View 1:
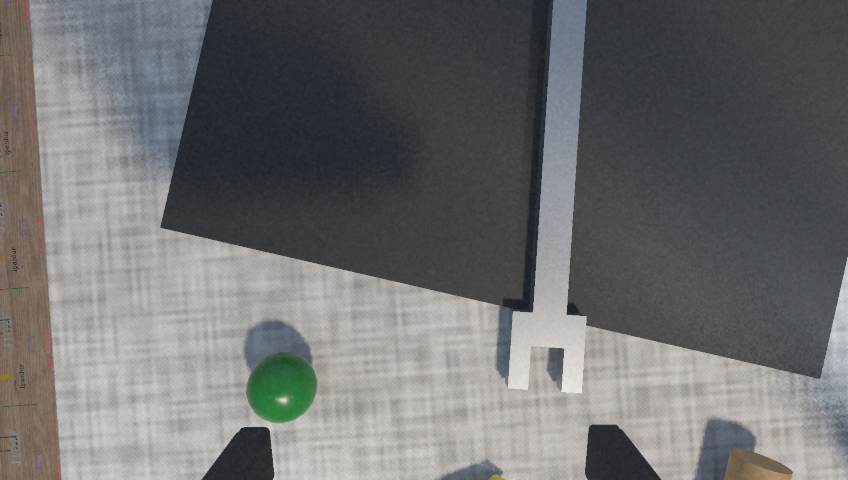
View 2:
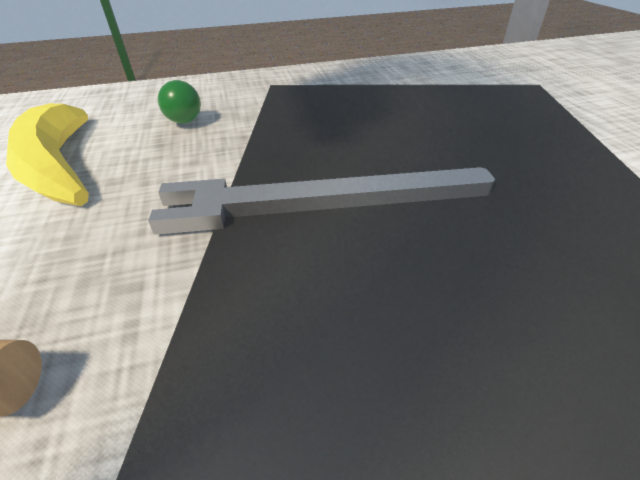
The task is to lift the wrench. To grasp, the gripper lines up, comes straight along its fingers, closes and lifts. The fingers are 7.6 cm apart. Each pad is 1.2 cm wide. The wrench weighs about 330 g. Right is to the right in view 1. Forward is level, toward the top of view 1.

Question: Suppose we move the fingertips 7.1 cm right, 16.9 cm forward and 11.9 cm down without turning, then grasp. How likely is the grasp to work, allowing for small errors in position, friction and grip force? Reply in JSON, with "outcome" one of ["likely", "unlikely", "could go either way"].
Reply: {"outcome": "unlikely"}
